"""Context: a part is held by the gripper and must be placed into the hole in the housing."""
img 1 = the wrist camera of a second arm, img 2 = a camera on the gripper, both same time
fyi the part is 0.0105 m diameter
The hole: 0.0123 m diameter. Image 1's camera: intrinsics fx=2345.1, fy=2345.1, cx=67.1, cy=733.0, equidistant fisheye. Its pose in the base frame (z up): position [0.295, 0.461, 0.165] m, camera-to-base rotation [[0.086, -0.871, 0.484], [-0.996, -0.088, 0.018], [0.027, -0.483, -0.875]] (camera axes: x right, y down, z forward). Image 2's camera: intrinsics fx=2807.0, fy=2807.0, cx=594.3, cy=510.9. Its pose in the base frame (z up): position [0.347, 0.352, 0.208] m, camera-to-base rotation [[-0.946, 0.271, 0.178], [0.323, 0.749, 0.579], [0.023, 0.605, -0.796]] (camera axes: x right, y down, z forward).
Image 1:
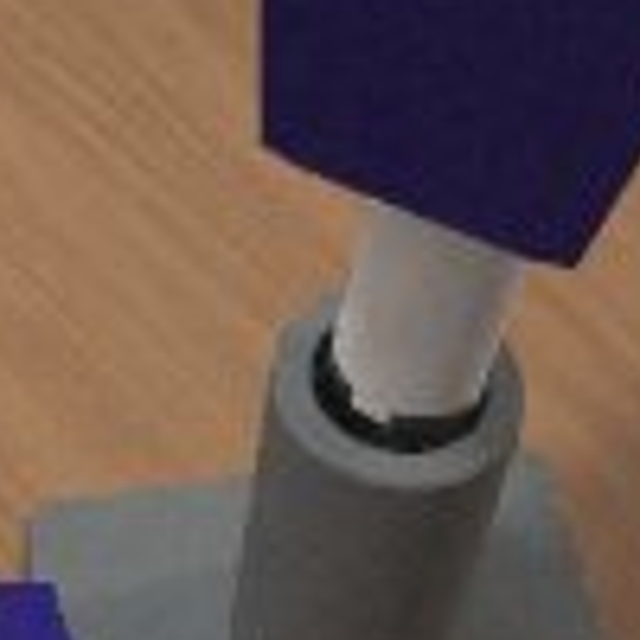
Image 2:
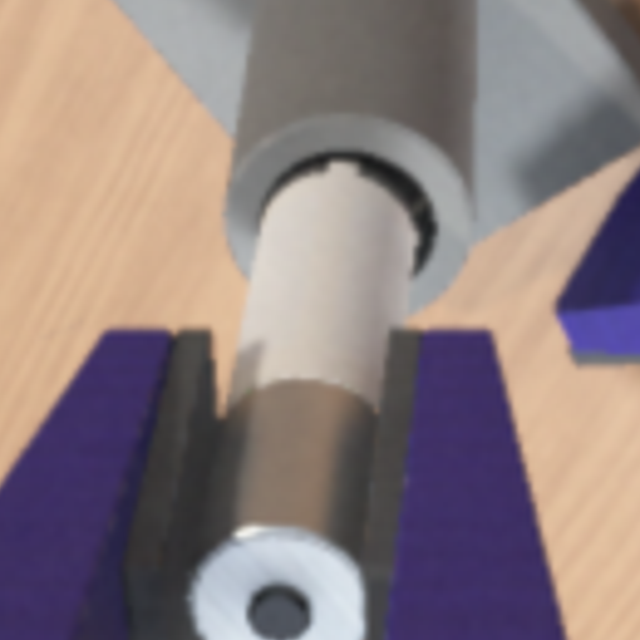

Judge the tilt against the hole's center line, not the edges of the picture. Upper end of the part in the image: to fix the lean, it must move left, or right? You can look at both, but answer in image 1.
left
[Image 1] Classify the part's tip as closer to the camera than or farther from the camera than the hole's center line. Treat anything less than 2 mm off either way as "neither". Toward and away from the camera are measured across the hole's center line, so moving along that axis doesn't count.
neither
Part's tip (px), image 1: (405, 370)
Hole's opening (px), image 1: (399, 379)
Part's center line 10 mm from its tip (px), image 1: (436, 275)
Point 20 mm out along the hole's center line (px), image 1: (446, 178)
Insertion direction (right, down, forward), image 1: [-0.03, 0.48, 0.87]
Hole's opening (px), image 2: (348, 227)
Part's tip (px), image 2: (339, 228)
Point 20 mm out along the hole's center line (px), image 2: (333, 392)
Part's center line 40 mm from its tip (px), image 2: (287, 565)
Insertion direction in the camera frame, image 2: [-0.02, -0.61, 0.80]
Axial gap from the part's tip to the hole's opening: 0.4 mm
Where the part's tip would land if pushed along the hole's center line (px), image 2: (340, 225)
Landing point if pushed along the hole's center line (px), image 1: (404, 374)
